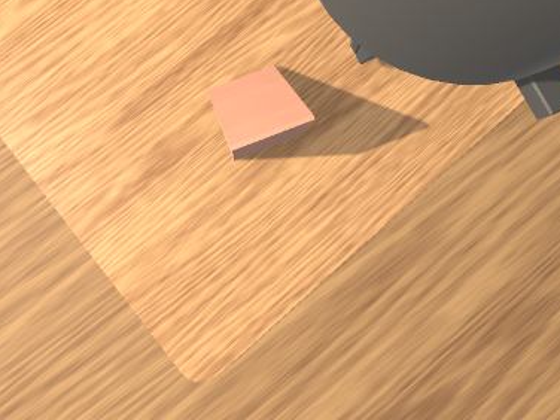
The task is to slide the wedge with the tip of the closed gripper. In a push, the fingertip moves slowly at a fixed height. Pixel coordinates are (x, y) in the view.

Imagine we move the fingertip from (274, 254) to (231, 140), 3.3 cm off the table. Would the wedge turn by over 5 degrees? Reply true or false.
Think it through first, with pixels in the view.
In the view, it goes mostly up.
The center of mass is at (258, 117). Projected to the push's height, it's at (260, 108).
The push's line passes left of the center of mass.
Pushing up, left of the center of mass, turns it clockwise.
Answer: true
